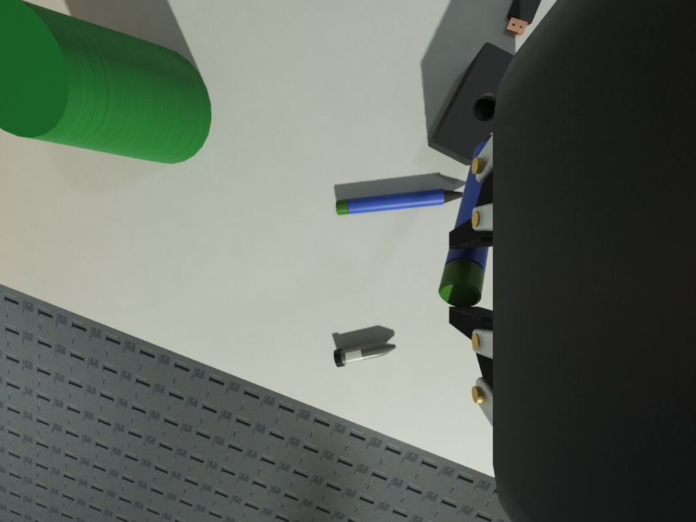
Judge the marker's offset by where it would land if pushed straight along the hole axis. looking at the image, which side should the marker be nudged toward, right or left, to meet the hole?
right
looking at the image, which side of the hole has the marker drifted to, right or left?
left
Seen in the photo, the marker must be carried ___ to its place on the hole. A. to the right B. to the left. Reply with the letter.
A
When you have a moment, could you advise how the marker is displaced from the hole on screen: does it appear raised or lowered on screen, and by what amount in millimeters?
Lowered, 24.4 mm
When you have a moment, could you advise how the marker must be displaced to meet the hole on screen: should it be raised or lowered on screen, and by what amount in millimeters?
Raised, 24.4 mm
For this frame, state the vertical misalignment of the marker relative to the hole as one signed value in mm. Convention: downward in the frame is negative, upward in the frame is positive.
-24.4 mm
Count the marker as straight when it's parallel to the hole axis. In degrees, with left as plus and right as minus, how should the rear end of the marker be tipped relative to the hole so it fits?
-14°
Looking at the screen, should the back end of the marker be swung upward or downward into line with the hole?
upward
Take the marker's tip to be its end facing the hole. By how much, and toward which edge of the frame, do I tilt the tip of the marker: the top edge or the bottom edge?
31° toward the bottom edge
